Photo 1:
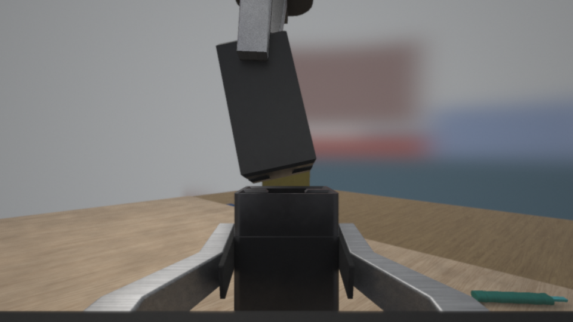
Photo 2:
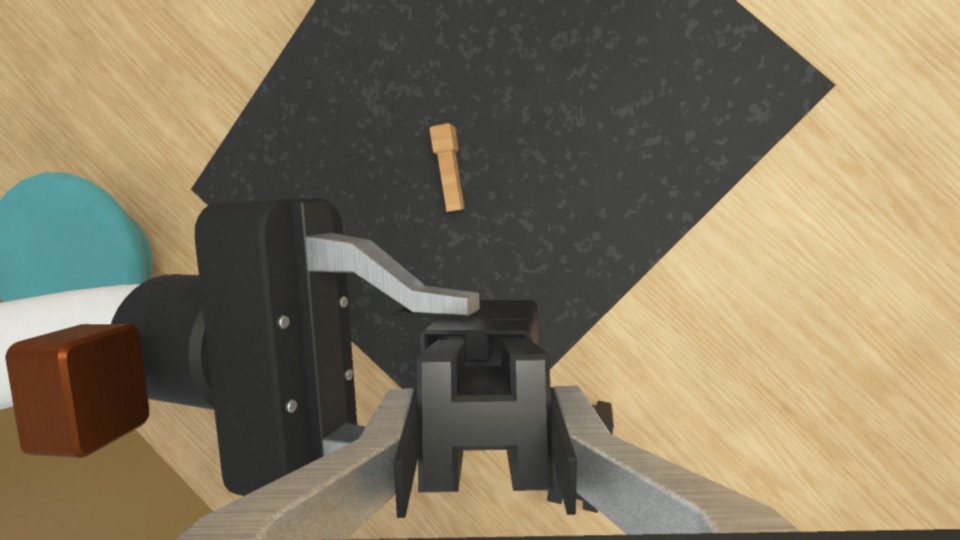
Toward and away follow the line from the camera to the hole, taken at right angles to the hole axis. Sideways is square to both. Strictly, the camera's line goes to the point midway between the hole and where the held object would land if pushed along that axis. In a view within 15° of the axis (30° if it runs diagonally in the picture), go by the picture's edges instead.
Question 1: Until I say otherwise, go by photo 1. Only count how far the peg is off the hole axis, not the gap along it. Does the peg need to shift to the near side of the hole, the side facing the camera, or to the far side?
near
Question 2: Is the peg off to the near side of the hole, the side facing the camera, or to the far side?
far
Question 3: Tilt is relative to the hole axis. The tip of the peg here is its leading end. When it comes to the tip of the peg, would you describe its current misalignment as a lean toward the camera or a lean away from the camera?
Toward
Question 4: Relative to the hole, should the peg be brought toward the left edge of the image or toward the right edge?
It should be brought toward the right edge.
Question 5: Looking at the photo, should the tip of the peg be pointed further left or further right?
It should be pointed further left.
